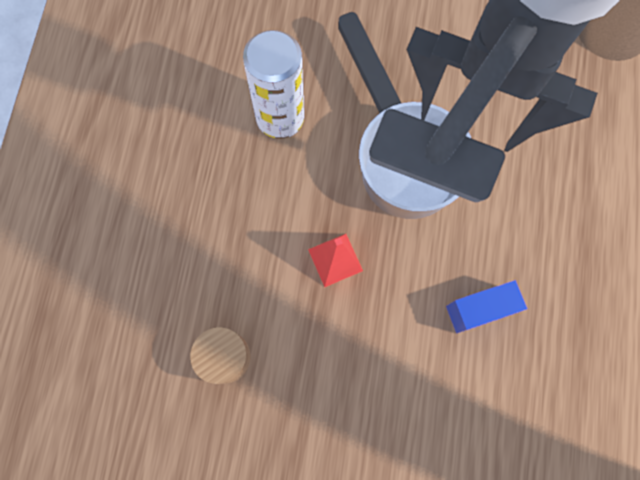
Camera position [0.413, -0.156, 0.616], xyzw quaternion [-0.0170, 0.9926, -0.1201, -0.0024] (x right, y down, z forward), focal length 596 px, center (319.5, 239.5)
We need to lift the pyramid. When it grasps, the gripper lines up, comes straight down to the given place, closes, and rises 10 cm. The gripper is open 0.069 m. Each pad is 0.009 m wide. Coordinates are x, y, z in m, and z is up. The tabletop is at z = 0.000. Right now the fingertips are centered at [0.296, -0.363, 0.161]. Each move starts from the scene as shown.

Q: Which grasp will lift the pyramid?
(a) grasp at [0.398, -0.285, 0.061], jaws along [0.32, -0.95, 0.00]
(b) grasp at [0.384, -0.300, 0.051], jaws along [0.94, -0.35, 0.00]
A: (a)
